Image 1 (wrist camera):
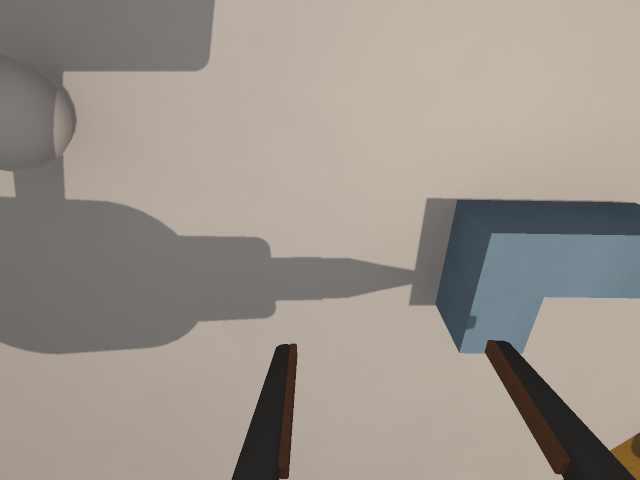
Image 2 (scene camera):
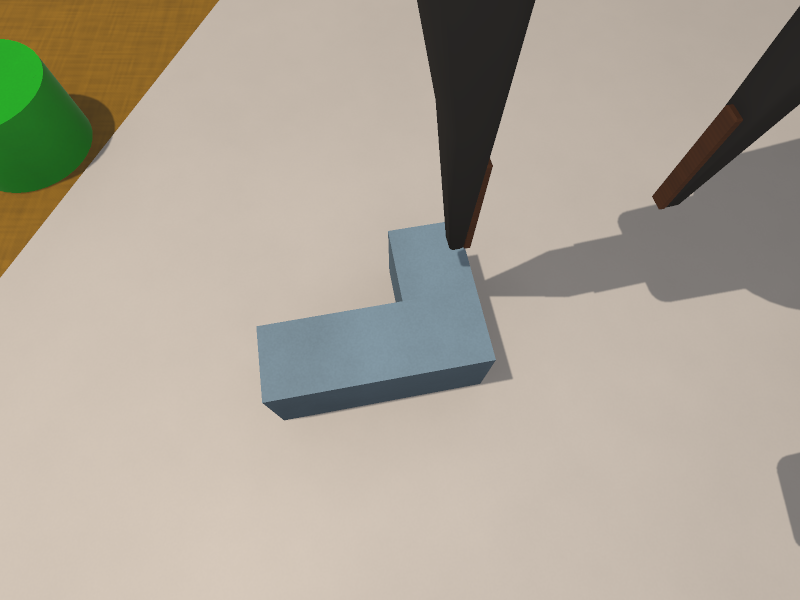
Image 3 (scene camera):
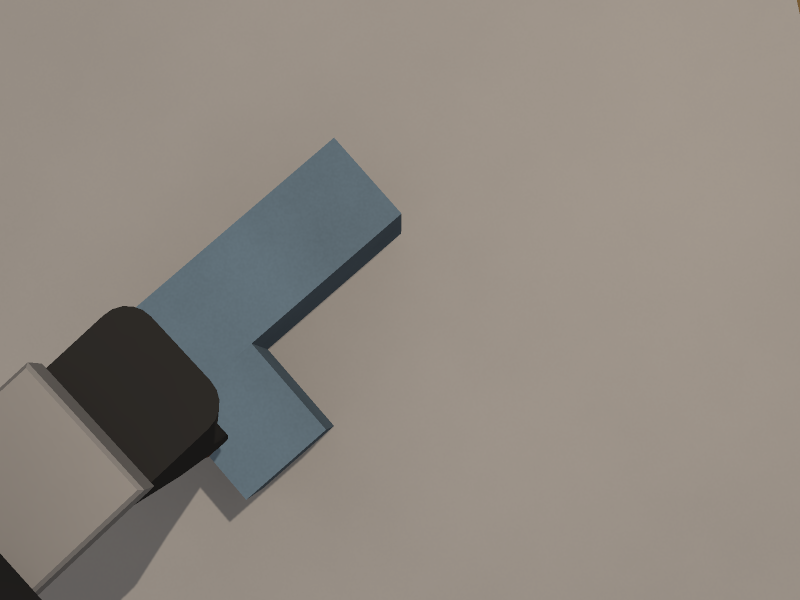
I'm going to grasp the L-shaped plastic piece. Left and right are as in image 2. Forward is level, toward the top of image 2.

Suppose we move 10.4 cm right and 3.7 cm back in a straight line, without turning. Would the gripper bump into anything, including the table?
No
